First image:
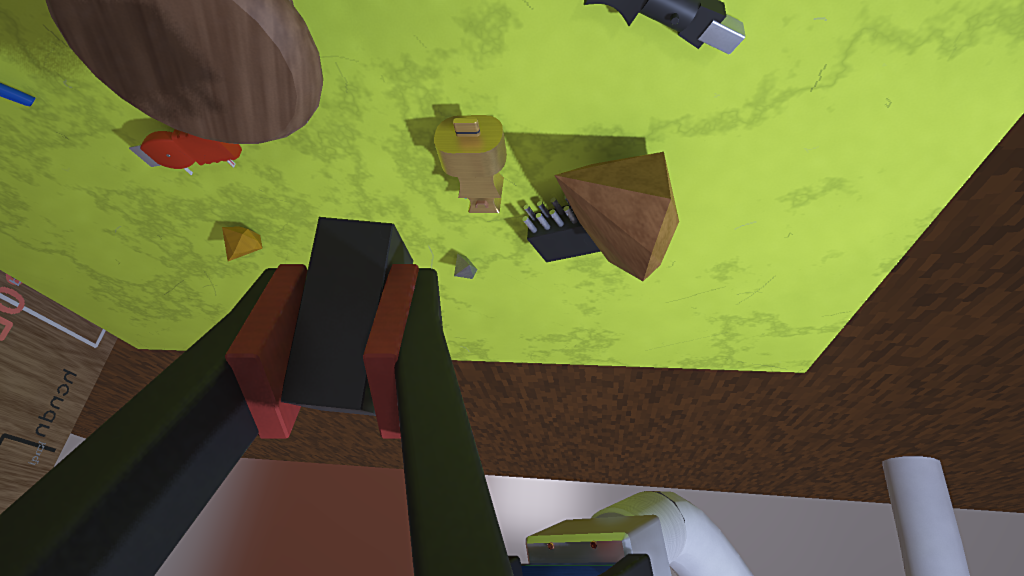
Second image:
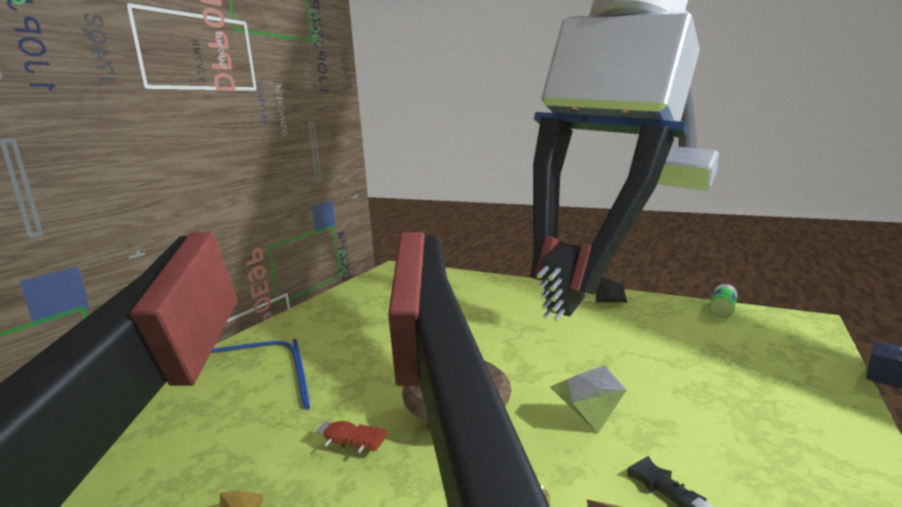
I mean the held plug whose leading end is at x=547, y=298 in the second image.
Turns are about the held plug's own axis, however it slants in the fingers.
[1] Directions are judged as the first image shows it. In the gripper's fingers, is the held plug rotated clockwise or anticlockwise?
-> Clockwise
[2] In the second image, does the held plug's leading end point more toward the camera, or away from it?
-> Toward
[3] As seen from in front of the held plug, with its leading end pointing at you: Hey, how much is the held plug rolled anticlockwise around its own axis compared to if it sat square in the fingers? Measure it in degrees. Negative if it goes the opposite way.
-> +6
